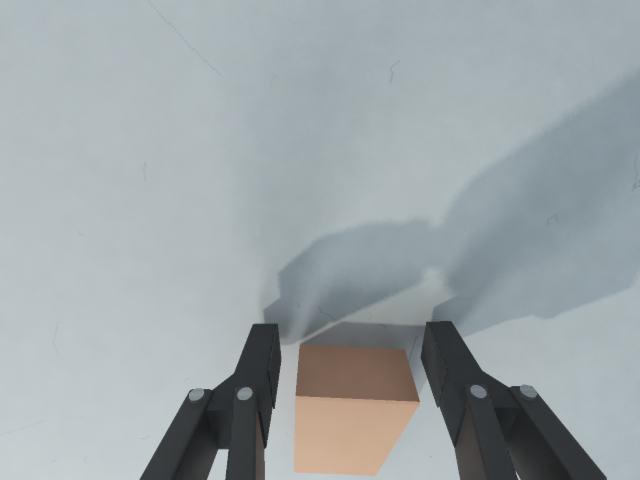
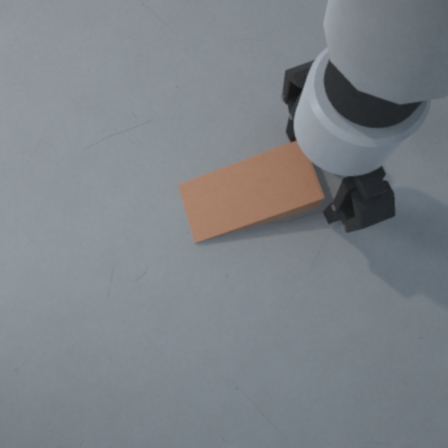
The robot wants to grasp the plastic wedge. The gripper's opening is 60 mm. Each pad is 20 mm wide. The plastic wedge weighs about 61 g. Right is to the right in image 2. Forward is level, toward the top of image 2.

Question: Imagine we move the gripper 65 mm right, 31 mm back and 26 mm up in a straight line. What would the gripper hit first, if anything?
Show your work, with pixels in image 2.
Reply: Path of the gripper's tip: (318, 172) to (422, 201)
Height above the table: 6 mm to 32 mm
Nothing is in the way.
Answer: Nothing
